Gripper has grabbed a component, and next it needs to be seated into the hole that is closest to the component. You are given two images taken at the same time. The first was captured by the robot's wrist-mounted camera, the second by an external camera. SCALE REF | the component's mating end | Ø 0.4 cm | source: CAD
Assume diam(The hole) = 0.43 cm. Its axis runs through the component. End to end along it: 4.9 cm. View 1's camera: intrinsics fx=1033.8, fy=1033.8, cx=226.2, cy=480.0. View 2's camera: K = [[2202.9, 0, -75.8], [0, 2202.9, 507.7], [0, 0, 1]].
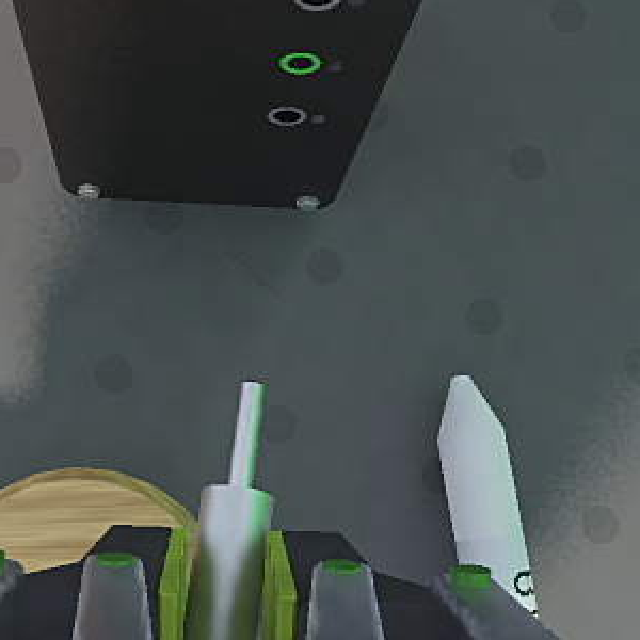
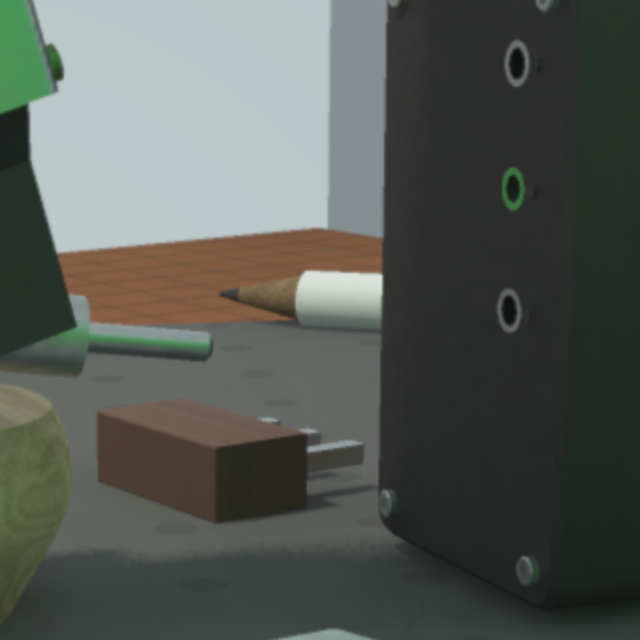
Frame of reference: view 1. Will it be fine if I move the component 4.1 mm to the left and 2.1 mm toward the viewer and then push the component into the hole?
No. That move goes the wrong way. Swing the component's tail end 5° to the right and 9° away from the viewer, pivoting on its tip. Shift the component 4.1 mm to the right and 2.1 mm toward the viewer. Then push it straight in.
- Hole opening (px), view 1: (286, 116)
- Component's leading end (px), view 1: (253, 383)
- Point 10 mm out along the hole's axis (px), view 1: (285, 177)
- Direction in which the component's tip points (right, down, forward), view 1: [0.13, -0.96, 0.24]
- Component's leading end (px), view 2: (209, 347)
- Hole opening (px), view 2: (509, 310)
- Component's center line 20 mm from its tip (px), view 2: (64, 335)
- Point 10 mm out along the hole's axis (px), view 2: (443, 316)
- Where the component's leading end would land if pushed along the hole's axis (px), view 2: (494, 324)
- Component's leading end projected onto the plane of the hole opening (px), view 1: (261, 121)
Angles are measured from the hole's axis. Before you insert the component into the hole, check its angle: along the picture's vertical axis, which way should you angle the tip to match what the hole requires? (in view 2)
Up
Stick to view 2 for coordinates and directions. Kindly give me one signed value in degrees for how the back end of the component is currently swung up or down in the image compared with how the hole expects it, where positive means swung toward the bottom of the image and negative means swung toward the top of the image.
-9°
